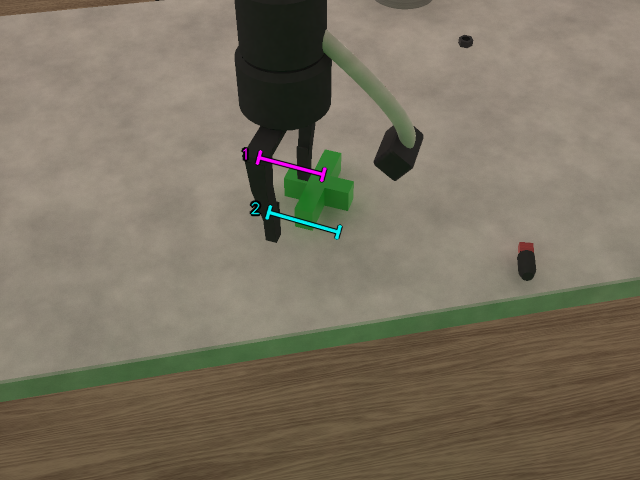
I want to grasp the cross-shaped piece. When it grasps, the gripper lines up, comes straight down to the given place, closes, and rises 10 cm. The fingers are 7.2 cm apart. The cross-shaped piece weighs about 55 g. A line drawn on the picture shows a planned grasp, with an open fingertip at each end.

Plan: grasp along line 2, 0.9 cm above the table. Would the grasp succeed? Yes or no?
Yes
